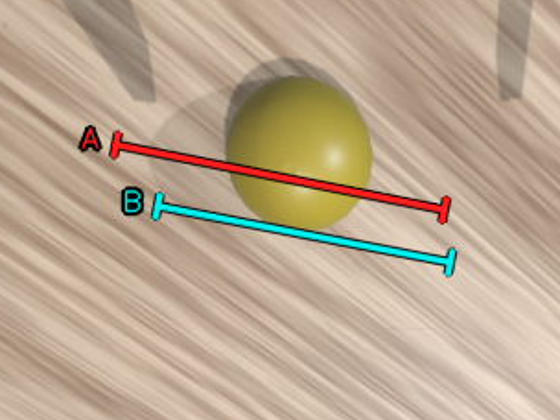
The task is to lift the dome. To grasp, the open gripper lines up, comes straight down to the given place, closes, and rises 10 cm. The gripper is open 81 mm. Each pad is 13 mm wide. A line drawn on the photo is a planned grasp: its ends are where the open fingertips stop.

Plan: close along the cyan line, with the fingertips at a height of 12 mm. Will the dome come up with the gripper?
No.
